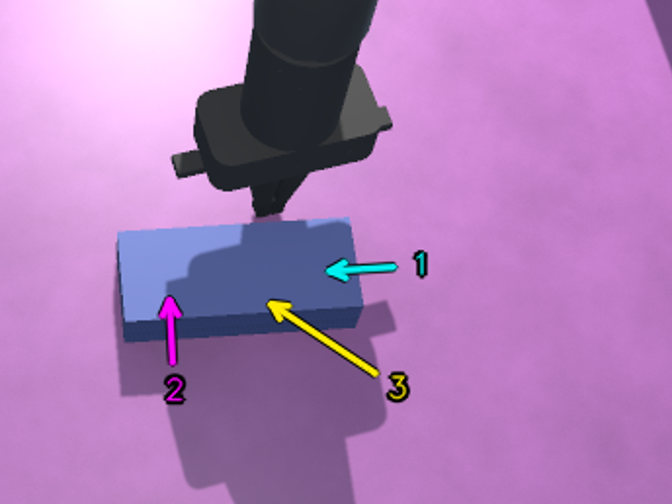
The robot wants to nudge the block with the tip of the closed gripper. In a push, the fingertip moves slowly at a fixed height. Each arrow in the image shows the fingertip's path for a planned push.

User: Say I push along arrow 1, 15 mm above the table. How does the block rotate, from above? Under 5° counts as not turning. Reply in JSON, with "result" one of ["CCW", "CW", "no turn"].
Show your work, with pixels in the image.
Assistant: The push goes from (393, 266) to (329, 271).
In the image, it goes mostly left.
The center of mass is at (236, 279).
The push's line passes through the center of mass.
Pushing left, through the center of mass, slides it with almost no turn.
Answer: {"result": "no turn"}
